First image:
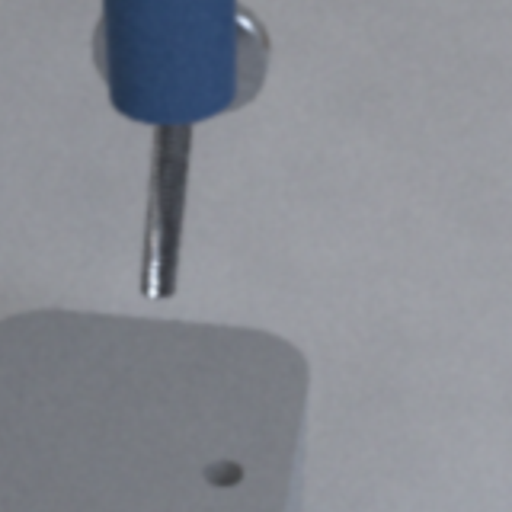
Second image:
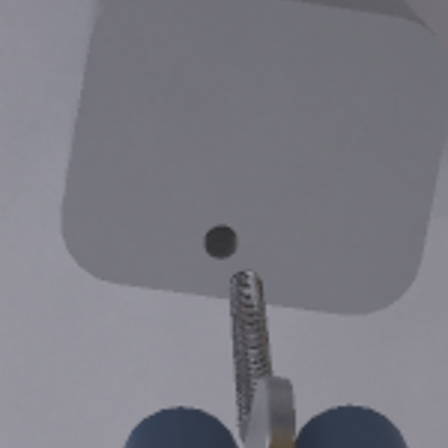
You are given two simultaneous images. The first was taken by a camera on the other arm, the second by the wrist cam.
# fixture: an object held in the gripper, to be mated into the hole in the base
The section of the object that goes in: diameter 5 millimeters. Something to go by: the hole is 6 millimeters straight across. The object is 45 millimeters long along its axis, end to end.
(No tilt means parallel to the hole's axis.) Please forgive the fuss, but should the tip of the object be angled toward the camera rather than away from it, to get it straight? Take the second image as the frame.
No
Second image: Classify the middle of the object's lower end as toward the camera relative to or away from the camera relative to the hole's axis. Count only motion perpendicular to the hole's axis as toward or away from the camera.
toward
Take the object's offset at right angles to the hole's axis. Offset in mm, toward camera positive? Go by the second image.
9.2 mm
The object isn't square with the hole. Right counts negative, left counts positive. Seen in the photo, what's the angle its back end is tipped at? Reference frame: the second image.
4°
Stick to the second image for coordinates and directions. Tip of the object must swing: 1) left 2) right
1
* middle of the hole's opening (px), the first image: (223, 473)
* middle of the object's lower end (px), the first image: (157, 289)
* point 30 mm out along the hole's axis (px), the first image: (227, 308)
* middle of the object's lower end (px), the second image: (245, 284)
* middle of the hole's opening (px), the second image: (221, 242)
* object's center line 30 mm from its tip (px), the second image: (258, 430)
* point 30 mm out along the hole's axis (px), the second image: (239, 337)
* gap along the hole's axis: 32.8 mm
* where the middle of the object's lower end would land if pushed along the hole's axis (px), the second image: (224, 188)
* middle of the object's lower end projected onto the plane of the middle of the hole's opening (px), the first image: (158, 470)
